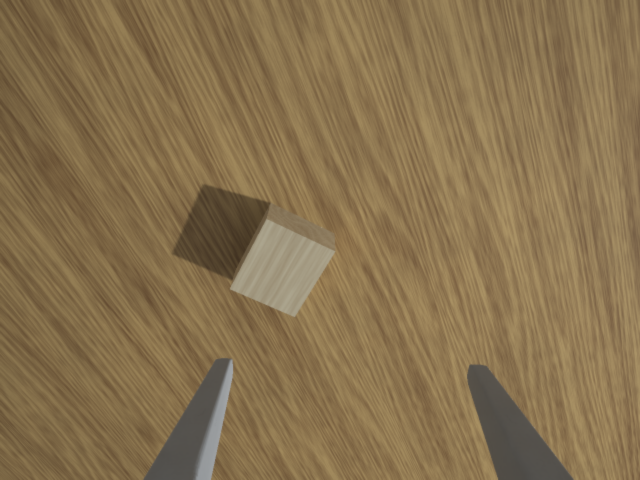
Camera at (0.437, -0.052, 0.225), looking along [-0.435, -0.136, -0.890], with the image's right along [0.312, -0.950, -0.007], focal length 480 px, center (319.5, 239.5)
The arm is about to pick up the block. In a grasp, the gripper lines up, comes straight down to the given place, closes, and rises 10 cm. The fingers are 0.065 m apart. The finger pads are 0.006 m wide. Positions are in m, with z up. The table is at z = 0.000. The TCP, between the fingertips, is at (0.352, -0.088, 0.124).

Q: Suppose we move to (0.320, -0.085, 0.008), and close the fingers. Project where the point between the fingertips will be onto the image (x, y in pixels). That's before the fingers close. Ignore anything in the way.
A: (313, 256)

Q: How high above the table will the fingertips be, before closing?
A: 0.008 m

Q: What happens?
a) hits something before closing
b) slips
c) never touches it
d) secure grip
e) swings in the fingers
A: a
